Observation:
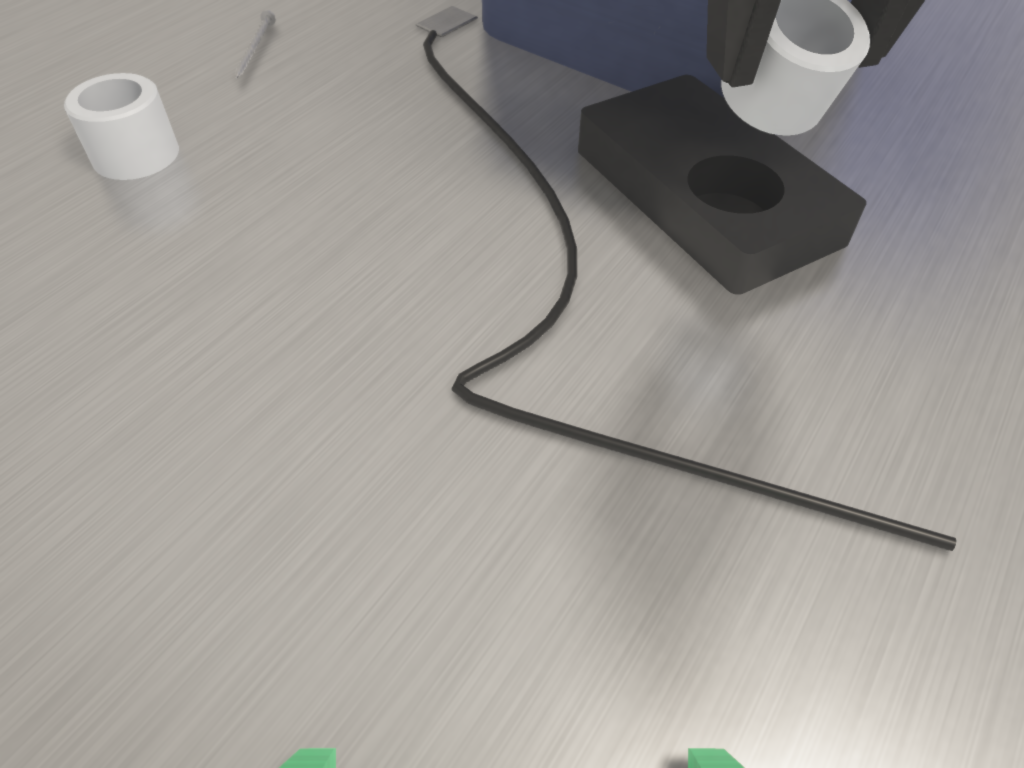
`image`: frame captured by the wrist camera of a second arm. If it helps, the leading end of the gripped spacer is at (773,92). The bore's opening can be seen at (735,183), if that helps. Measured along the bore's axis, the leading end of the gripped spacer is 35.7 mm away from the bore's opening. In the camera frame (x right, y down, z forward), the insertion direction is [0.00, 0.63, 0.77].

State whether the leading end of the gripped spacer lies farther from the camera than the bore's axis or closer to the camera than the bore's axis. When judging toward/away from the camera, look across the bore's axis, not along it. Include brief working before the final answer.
Lower end at (773,92), bore at (735,183)
Gap along the axis ≈ 35.7 mm
Pushed straight in, it lands at (744,192)
Its miss has a component of 7.2 px closer to the camera
Scale that way ≈ 1.8 px/mm
Offset = 7.2 / 1.8 = 4.0 mm
So: closer
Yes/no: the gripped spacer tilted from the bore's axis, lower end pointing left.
yes
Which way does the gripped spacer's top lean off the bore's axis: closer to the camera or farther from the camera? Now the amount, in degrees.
closer, 13°
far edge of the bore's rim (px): (743,157)
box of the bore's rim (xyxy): [687, 155, 784, 213]
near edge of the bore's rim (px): (727,211)
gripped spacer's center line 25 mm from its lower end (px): (815,23)
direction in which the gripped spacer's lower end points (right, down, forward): [-0.13, 0.39, 0.91]
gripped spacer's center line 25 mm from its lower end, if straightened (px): (797,6)
